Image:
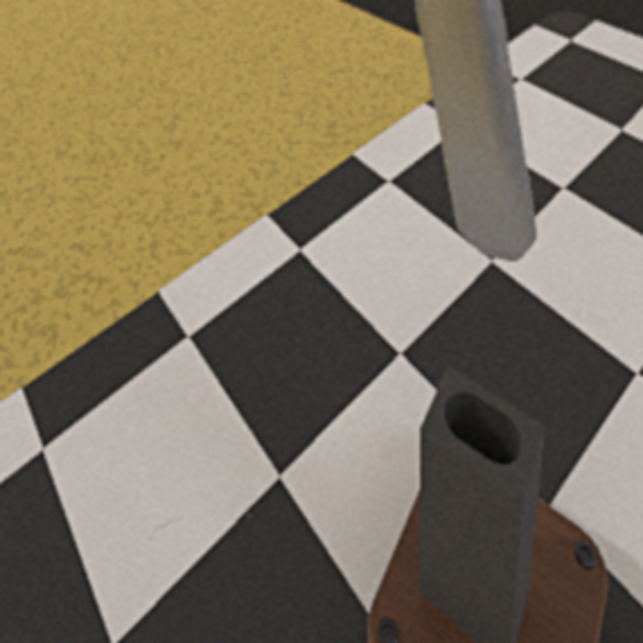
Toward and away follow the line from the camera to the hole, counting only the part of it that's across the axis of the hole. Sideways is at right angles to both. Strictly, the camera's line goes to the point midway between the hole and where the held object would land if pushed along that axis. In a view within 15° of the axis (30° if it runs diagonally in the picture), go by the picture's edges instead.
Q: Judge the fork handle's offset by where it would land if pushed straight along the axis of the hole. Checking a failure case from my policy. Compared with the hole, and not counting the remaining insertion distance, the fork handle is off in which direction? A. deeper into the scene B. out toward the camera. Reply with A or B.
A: B
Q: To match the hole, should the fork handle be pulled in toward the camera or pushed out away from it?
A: Pushed out
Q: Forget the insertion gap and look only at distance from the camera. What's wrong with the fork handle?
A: Too close to the camera.
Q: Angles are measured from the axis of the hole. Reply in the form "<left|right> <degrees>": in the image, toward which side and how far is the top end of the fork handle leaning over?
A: left 10.1
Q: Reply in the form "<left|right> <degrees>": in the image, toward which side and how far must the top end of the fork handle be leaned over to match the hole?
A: right 10.1
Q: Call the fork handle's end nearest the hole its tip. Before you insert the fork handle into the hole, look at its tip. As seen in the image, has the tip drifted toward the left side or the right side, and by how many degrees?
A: The right side, 10.1 degrees
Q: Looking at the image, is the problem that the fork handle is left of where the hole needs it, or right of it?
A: It's right of it.
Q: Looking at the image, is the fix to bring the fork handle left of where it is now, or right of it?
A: The fix is to bring it left.
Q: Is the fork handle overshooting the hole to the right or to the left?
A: right
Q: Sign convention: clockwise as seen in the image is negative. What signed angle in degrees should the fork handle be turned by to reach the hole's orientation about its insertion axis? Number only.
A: -6.2
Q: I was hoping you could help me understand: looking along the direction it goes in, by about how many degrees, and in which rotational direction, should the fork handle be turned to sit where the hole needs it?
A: 6.2° clockwise
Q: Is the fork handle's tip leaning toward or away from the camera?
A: It's leaning toward the camera.
